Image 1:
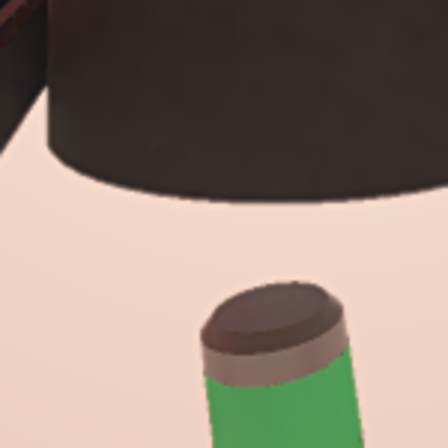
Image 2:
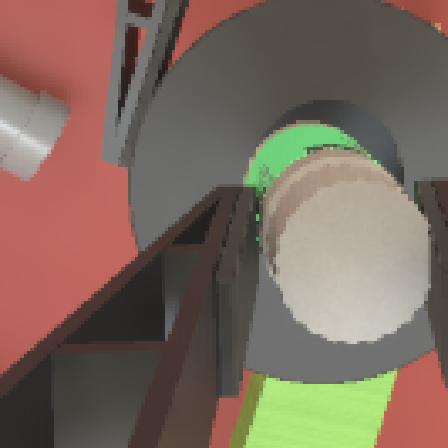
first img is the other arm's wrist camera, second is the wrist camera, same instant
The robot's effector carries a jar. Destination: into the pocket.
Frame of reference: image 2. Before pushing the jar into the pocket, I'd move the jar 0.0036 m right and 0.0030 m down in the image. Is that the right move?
No. Tilt the jar's tail end 8.0° left, pivoting on its leading end. Then make that move, and push it straight in.
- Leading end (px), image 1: (270, 305)
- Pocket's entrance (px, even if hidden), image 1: (297, 127)
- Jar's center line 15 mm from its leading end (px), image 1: (285, 418)
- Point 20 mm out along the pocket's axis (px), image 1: (299, 269)
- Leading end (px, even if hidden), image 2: (306, 183)
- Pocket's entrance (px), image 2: (328, 175)
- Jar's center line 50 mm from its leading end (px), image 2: (354, 257)
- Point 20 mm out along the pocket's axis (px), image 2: (327, 196)
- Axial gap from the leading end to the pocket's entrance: 0.0241 m
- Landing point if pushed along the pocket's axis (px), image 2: (308, 159)
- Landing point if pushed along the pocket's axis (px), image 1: (268, 131)
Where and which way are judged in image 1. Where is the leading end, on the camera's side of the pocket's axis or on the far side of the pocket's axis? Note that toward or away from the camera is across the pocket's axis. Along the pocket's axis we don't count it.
Camera's side
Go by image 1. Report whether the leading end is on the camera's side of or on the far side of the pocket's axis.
Camera's side
